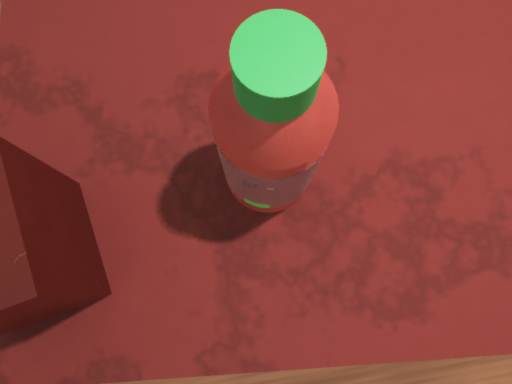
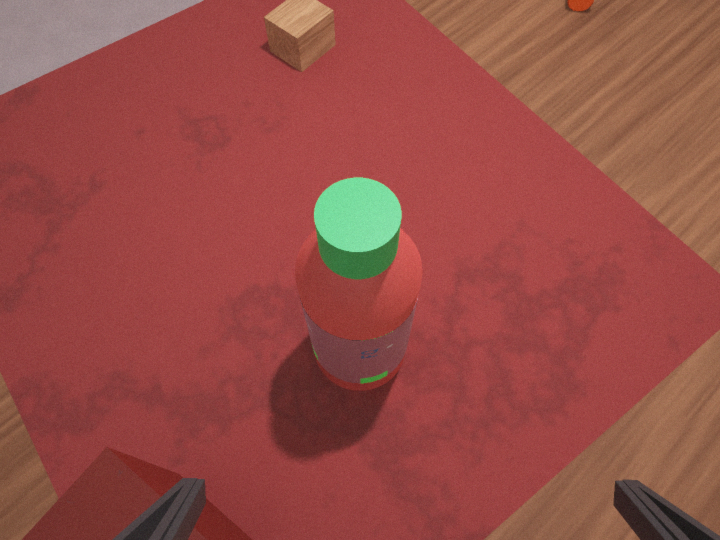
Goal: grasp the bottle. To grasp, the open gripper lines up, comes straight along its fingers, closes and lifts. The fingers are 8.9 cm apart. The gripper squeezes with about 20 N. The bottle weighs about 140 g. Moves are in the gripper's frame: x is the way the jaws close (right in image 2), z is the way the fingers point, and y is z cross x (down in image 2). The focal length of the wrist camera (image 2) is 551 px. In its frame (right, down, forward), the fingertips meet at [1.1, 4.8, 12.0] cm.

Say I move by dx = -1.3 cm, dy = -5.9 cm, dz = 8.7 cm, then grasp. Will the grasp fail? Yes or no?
No
